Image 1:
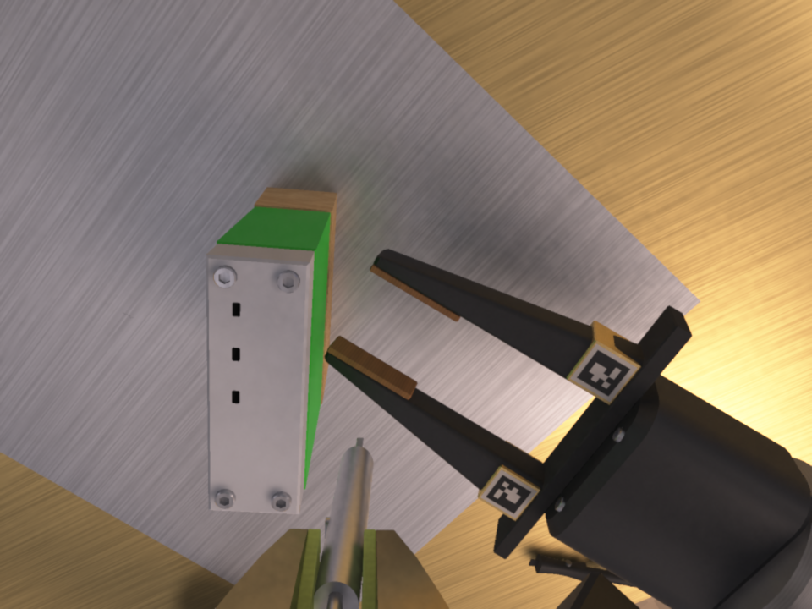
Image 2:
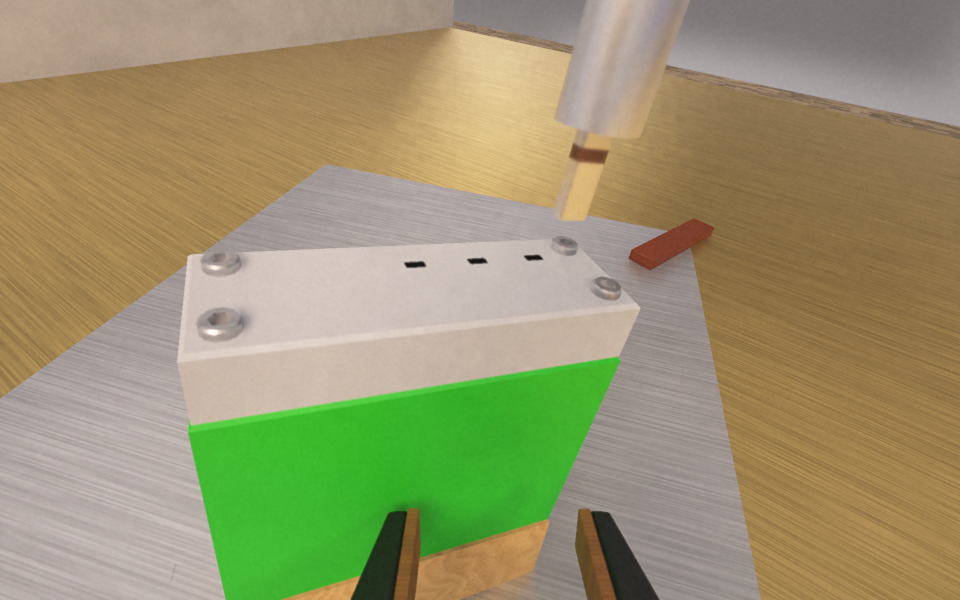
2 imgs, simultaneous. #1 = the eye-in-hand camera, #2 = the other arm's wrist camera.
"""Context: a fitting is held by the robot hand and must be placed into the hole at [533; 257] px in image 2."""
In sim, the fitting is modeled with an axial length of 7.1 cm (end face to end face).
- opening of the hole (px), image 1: (236, 309)
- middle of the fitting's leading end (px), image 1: (360, 444)
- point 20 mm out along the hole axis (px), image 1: (219, 335)
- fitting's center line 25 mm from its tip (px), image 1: (351, 500)
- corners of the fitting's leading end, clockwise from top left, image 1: (356, 437), (364, 437), (363, 451), (356, 450)
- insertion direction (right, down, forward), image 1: [-0.05, -0.31, 0.95]
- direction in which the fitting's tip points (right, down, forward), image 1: [0.00, -0.26, 0.97]
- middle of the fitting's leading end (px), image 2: (568, 217)
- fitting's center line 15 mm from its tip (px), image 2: (613, 78)
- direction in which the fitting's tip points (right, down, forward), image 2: [-0.20, 0.84, 0.50]
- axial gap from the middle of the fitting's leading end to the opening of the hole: 29.4 mm
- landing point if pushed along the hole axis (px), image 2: (512, 396)
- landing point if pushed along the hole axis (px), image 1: (362, 391)
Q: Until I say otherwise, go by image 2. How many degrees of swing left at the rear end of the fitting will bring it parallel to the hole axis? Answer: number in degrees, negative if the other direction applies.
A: +1
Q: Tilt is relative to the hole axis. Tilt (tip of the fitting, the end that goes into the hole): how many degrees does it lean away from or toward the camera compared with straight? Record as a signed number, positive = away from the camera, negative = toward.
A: -4°
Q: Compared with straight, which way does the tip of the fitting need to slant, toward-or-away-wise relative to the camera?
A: Away from the camera
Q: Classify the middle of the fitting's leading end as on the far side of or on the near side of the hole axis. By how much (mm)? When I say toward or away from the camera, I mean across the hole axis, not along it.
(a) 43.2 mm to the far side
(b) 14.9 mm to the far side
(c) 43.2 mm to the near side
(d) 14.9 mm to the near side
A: c
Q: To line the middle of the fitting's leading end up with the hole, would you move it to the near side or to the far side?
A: far side
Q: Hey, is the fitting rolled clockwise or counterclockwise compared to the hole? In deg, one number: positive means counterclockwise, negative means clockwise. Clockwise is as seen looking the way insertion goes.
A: +2
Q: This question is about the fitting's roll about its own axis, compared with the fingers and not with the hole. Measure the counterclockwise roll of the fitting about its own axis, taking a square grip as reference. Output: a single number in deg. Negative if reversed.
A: 0
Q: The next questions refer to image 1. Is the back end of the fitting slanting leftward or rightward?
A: It slants leftward.
